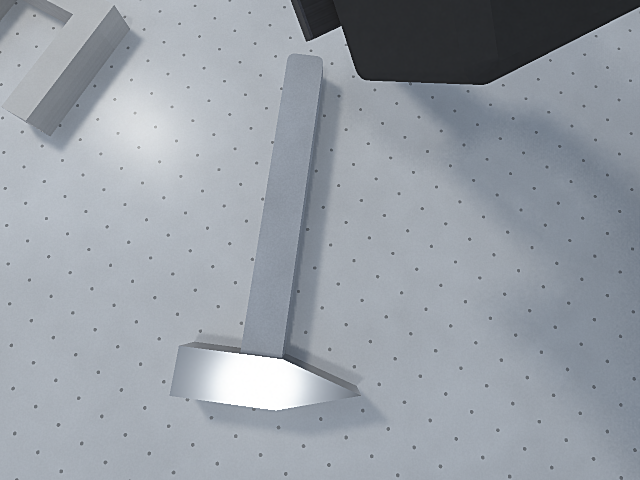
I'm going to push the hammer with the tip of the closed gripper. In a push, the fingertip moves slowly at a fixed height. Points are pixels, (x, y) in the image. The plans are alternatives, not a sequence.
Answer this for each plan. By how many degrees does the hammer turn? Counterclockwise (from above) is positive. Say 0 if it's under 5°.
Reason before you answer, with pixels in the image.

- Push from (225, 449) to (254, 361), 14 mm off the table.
Center of mass: (257, 354)
The line of the push goes through the center of mass.
That leaves almost no lever to turn it.
Answer: 0

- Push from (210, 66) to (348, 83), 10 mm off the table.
Center of mass: (257, 354)
Looking along the push, its line passes 139 mm left of the center of mass.
Pushing on the left turns it clockwise.
Answer: -19
